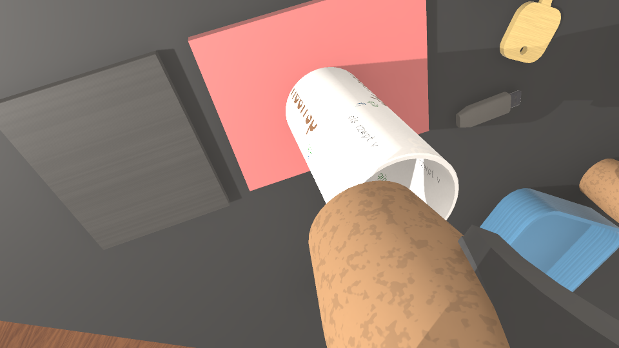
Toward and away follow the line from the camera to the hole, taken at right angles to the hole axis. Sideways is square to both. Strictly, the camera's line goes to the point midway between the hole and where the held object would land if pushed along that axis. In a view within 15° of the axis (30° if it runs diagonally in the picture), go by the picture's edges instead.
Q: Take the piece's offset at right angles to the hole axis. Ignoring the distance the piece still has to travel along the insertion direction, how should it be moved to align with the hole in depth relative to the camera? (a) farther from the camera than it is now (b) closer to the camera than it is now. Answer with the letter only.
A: a
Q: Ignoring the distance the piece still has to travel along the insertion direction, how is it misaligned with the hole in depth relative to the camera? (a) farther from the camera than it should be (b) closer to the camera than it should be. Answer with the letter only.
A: b
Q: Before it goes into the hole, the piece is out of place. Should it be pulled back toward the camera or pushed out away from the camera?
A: Pushed out
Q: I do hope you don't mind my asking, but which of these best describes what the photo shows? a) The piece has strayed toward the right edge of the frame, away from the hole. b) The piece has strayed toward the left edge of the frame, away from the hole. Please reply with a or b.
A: b
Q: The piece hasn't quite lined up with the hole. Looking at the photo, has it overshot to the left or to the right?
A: It has overshot to the left.
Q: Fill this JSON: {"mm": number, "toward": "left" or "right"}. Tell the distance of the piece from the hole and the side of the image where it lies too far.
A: {"mm": 10.2, "toward": "left"}
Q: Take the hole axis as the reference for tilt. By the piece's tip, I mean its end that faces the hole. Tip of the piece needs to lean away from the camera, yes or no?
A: No
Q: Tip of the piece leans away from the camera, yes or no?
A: Yes
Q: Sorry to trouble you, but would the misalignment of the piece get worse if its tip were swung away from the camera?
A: Yes
